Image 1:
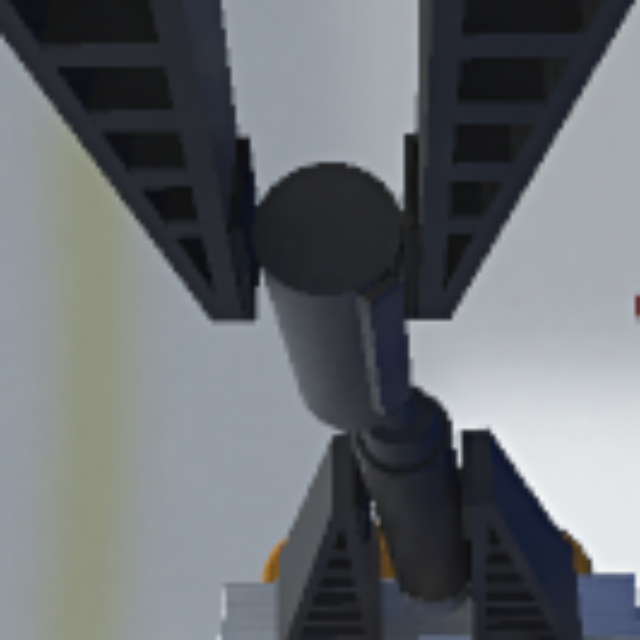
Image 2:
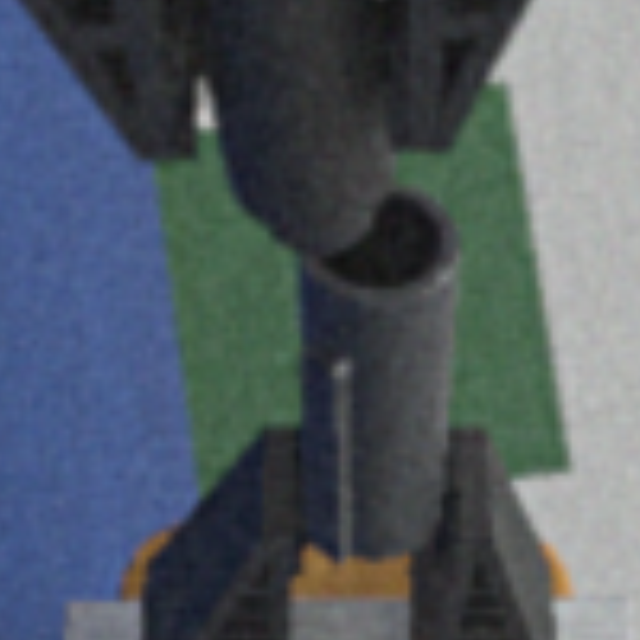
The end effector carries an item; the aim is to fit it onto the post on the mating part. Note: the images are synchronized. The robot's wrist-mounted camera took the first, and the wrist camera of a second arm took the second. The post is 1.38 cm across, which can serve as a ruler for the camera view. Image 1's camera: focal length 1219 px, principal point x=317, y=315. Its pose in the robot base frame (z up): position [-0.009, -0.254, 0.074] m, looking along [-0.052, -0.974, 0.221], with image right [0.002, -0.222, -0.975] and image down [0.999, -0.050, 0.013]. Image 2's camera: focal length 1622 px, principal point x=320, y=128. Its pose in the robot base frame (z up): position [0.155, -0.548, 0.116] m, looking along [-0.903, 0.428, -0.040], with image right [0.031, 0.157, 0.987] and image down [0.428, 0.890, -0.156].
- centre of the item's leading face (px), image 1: x=354, y=378
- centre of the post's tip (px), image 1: x=394, y=399
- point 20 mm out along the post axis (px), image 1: x=380, y=342
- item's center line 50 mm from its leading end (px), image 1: x=330, y=248
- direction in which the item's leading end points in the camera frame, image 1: [0.09, 0.39, 0.92]
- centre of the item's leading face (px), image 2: x=377, y=238
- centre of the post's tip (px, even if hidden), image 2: x=321, y=232
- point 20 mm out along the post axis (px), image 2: x=335, y=321
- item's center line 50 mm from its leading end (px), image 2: x=374, y=477
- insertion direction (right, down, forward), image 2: [-0.09, -0.60, -0.80]
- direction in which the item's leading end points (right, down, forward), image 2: [-0.02, -0.70, -0.71]
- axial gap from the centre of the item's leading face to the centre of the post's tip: 5.0 mm
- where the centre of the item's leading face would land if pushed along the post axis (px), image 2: x=375, y=214
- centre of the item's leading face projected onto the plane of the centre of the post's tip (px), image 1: x=358, y=391

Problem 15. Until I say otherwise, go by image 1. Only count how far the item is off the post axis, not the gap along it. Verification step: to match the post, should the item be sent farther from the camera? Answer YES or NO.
NO

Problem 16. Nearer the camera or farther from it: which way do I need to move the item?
Nearer the camera.

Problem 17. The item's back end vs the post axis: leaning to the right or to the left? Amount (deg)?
right, 2°

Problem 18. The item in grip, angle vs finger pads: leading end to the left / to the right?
right

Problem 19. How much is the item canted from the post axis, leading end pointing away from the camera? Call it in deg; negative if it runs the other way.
9

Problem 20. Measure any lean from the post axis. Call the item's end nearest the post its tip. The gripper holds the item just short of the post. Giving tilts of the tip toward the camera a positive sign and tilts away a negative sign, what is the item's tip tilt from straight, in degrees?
-9°

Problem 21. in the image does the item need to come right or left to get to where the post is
right

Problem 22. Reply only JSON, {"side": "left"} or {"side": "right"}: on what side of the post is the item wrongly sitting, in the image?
{"side": "left"}

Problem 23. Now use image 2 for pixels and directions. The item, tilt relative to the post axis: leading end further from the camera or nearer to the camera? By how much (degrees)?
further, 7°

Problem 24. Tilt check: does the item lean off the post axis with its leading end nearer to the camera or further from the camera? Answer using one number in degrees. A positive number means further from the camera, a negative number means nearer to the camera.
7
